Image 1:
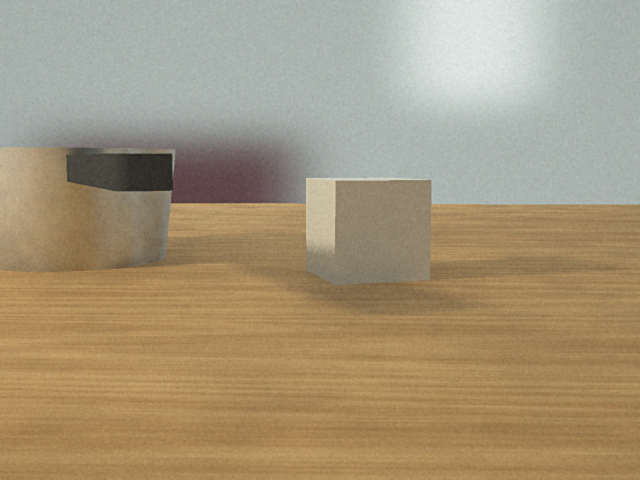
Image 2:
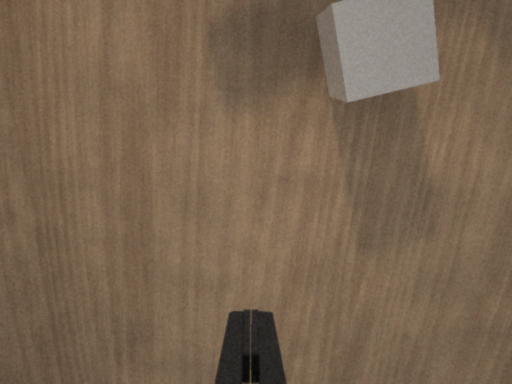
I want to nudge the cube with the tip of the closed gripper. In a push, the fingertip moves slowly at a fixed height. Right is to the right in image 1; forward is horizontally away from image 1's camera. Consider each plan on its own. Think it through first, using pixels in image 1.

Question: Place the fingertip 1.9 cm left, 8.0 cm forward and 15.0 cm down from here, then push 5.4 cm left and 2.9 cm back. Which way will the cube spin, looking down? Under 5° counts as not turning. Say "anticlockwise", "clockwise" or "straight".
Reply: Center of mass: (365, 227)
Path: (493, 232) to (400, 238)
Looking along the push, its line passes 2.1 cm left of the center of mass.
Pushing on the left turns it clockwise.
Answer: clockwise

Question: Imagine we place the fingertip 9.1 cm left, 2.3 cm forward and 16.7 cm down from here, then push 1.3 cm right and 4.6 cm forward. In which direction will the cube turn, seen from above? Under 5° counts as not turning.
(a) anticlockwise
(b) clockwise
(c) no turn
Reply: Center of mass: (365, 227)
Path: (367, 280) to (386, 266)
Looking along the push, its line passes 1.0 cm right of the center of mass.
Pushing on the right turns it counterclockwise.
Answer: a

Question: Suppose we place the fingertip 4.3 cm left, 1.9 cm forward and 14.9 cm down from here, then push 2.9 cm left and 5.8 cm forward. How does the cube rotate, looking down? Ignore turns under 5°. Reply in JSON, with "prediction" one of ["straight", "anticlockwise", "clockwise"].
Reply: Center of mass: (365, 227)
Path: (470, 243) to (396, 231)
Looking along the push, its line passes 2.0 cm right of the center of mass.
Pushing on the right turns it counterclockwise.
Answer: {"prediction": "anticlockwise"}

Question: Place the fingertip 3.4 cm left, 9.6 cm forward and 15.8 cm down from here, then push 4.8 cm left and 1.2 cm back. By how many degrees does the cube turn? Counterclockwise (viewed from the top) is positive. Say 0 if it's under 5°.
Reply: Center of mass: (365, 227)
Path: (459, 243) to (377, 246)
Looking along the push, its line passes 1.5 cm right of the center of mass.
Pushing on the right turns it counterclockwise.
Answer: 15

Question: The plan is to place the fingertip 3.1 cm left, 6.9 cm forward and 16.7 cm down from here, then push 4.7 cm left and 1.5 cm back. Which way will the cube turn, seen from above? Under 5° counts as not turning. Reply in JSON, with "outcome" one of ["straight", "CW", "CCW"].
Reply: Center of mass: (365, 227)
Path: (474, 266) to (389, 270)
Looking along the push, its line passes 1.5 cm left of the center of mass.
Pushing on the left turns it clockwise.
Answer: {"outcome": "CW"}
